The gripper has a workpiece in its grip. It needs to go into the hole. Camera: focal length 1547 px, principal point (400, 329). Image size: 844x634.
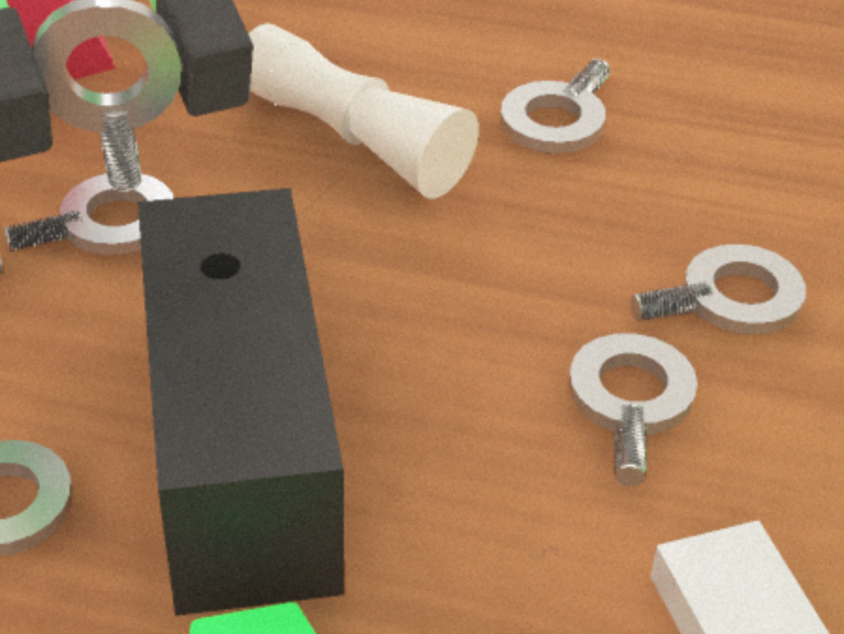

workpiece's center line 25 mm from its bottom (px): (101, 33)
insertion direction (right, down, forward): [-0.02, 0.73, 0.69]
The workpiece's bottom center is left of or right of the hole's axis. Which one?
left
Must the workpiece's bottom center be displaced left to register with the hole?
no
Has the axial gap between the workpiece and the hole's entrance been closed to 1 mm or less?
no
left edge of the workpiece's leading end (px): (108, 184)
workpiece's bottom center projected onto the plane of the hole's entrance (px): (133, 243)
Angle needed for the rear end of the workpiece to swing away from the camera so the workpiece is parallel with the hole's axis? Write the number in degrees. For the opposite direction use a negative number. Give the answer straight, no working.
-1.2
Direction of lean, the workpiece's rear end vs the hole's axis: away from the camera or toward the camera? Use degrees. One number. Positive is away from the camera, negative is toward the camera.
1.2
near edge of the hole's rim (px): (222, 279)
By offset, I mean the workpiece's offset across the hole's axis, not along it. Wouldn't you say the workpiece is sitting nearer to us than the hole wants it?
No
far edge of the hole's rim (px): (218, 253)
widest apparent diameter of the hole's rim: 40 px
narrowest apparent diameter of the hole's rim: 26 px
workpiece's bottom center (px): (125, 182)
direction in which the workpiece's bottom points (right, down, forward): [0.01, 0.74, 0.67]
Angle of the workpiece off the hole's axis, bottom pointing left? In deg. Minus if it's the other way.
-1.5
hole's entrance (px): (220, 266)
